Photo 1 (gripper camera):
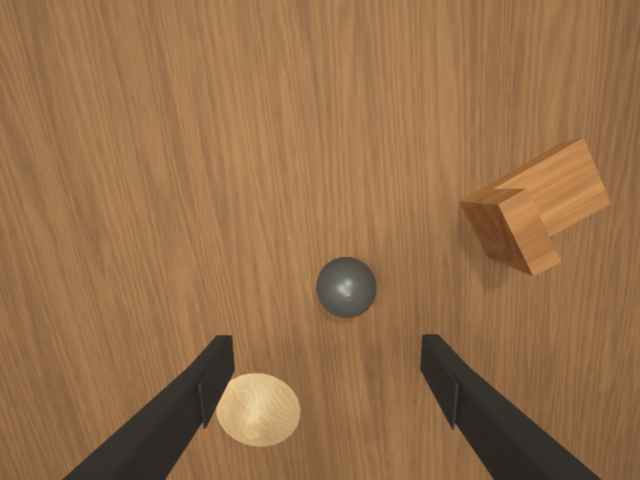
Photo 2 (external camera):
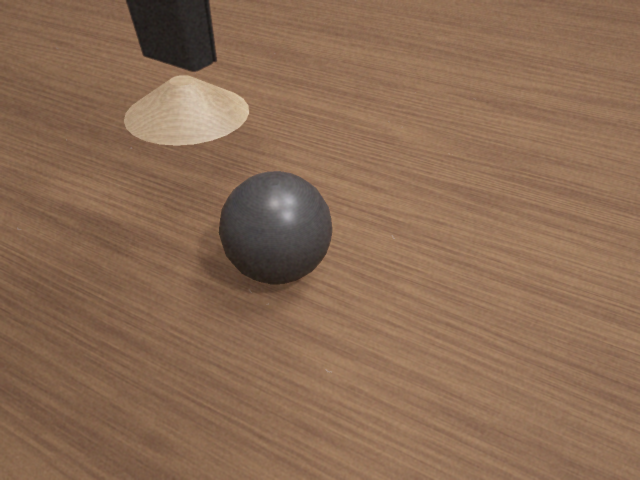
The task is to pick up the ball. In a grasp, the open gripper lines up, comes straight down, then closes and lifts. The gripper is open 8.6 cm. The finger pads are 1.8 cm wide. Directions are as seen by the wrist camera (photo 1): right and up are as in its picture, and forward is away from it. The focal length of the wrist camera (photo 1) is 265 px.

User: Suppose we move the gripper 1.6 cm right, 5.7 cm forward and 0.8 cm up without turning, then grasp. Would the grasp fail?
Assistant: Yes.

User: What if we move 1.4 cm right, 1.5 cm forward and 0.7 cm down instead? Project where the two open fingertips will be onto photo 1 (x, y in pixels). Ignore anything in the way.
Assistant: [270, 353] and [436, 353]

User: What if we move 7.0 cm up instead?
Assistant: [233, 200] and [420, 198]

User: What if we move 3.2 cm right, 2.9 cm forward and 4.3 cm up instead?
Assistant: [306, 255] and [457, 254]

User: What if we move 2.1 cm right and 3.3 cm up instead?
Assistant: [278, 280] and [466, 279]
